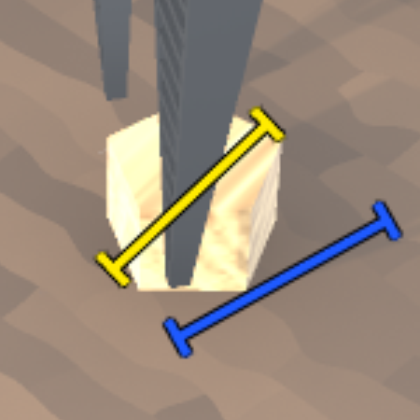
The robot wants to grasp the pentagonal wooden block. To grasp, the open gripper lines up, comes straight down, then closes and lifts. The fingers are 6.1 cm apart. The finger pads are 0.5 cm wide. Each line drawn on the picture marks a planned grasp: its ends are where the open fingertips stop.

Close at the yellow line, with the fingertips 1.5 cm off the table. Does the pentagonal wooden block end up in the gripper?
Yes.
